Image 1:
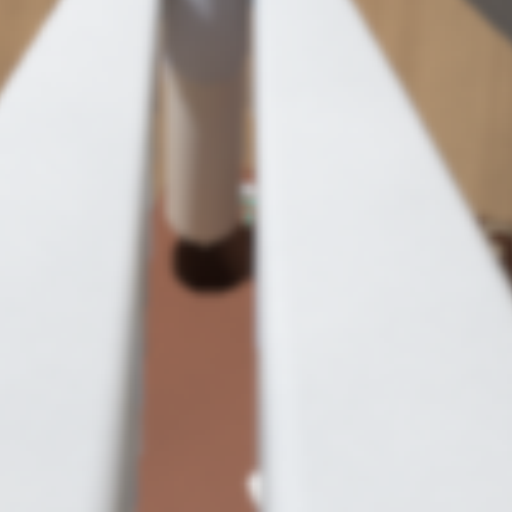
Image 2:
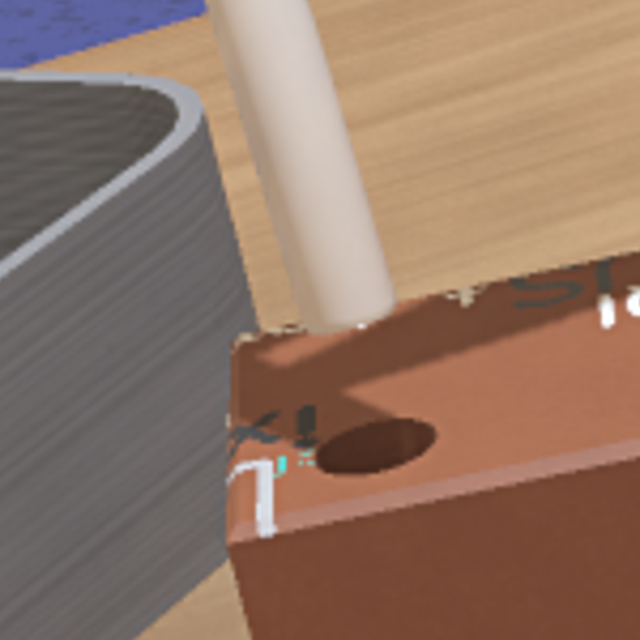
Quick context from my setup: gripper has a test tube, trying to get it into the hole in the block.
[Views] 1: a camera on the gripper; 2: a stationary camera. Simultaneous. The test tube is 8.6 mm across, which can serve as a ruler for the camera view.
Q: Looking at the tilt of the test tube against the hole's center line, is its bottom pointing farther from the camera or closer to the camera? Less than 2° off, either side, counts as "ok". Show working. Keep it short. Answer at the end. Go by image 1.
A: Bottom at (204, 213)
30 mm back along its center line: (206, 67)
If it were straight, that would be at (139, 65)
The difference has a component of 22.9 px closer to the camera
At about 7.41 px/mm, that's 22.9 / 7.41 = 3.1 mm
Its top leans asin(3.1 / 30) = 6° that way, so its bottom points farther from the camera
Answer: Farther
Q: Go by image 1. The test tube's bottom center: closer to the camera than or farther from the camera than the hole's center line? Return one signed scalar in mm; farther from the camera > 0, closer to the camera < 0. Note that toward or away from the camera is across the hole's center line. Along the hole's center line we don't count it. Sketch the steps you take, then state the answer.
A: Image 1: bottom at (204, 213), hole at (215, 255)
Image 2: bottom at (352, 321), hole at (375, 447)
Let g be the gap along the axis, d the offset away from image 1's camera, and s the offset to the right in image 1
s ≈ 0.8 mm
In image 1 it looks 5.1 mm out along the axis: 0.55 g + 0.84 d = 5.1
In image 2 it looks 11.2 mm out along the axis: 0.92 g - 0.25 d + 0.32 s = 11.2
Solving: g = 11.5 mm, d = -1.5 mm
Answer: -1.5
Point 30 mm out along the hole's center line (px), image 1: (155, 119)
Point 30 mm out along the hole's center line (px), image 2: (299, 137)
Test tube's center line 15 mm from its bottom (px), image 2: (304, 158)
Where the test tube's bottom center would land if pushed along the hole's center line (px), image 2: (381, 438)
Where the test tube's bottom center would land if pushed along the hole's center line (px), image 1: (225, 262)
